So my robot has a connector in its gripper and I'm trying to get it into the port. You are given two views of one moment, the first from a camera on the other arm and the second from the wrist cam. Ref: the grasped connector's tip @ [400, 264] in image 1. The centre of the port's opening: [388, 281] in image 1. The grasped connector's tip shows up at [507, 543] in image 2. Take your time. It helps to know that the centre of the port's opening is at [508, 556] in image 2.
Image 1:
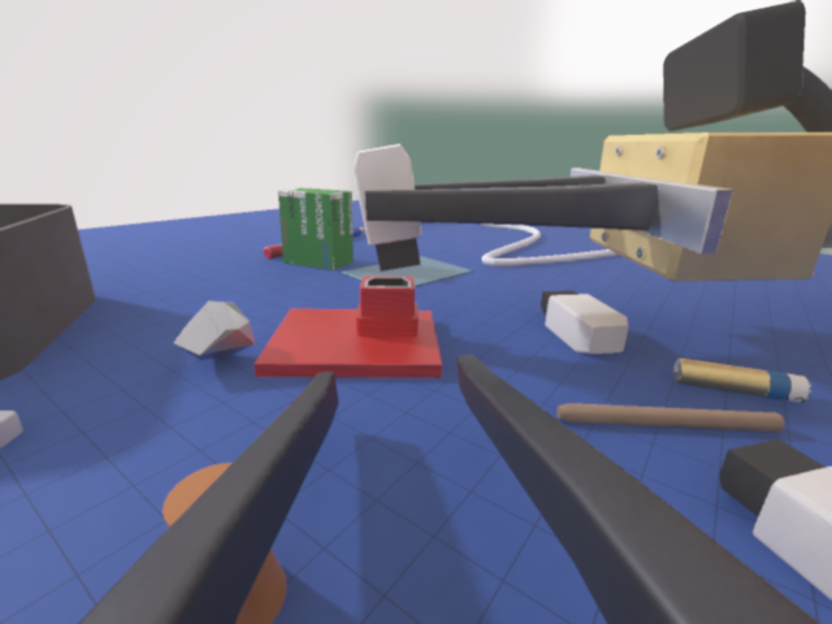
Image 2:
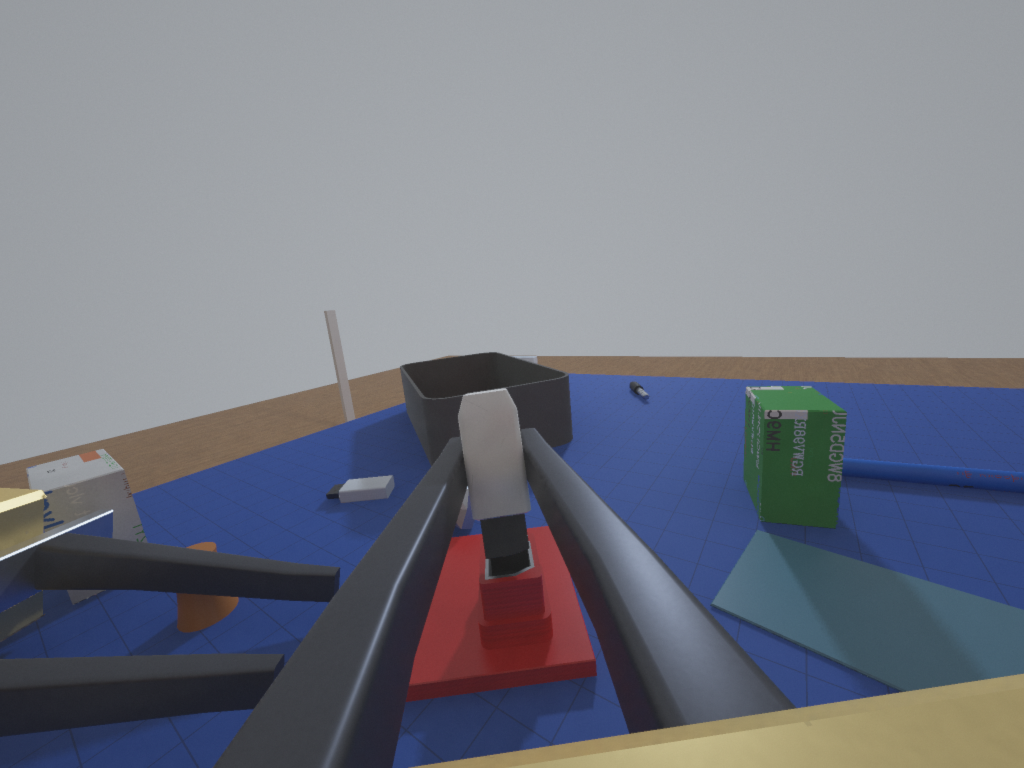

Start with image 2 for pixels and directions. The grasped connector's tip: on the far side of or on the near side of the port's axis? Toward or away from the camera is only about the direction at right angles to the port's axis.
near side
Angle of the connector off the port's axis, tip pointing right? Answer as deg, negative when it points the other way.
1.8
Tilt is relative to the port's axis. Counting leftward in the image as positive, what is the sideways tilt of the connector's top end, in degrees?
1.8°
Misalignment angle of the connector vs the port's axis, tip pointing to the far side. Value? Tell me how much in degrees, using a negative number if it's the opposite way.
-11.1
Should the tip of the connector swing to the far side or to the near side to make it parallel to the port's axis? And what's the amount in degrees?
11.1 degrees to the far side
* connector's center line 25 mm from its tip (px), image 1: [390, 210]
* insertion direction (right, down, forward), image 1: [-0.03, 0.93, 0.36]
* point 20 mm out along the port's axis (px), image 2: [503, 504]
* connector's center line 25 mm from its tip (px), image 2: [496, 469]
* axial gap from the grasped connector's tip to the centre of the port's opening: 8.8 mm
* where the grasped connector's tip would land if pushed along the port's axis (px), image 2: [509, 566]
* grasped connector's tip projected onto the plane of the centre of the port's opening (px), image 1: [400, 282]
